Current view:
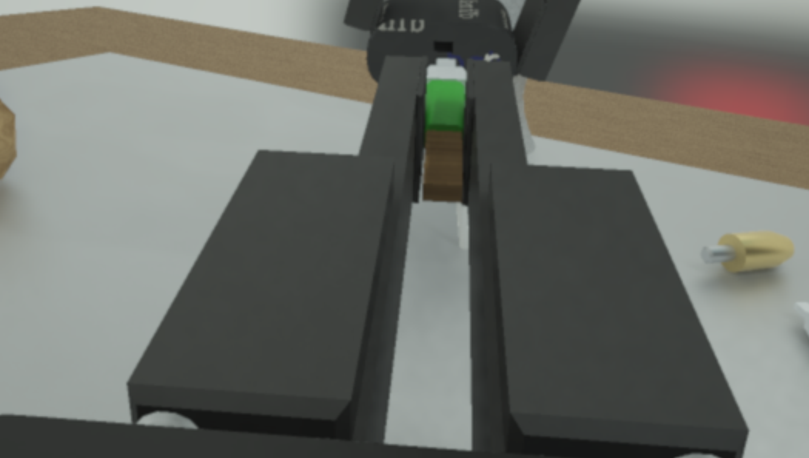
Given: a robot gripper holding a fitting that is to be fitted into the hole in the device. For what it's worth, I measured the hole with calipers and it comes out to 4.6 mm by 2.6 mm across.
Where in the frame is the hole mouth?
(443, 47)
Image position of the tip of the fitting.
(446, 62)
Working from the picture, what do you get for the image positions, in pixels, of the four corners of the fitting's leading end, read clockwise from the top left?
(437, 58), (455, 59), (454, 67), (436, 66)
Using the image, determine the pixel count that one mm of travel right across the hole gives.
4.3
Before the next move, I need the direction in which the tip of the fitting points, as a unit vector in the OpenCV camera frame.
[0.07, -0.41, 0.91]
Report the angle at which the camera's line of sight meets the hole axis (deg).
17.7°
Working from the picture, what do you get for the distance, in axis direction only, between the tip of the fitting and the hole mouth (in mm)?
8.2 mm
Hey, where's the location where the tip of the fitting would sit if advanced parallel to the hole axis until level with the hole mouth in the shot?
(446, 51)
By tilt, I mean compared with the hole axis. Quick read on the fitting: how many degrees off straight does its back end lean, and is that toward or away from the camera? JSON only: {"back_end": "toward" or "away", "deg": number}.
{"back_end": "away", "deg": 2.9}
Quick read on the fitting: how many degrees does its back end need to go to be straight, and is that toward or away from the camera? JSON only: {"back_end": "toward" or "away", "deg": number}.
{"back_end": "toward", "deg": 2.9}
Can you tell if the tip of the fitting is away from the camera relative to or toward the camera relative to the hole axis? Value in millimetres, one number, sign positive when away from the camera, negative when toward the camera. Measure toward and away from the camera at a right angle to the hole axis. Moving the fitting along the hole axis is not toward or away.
+1.0
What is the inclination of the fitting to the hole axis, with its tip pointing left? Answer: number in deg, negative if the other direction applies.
+0.5
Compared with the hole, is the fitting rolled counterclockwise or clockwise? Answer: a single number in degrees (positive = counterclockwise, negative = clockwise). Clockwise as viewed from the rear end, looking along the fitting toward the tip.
+0.5
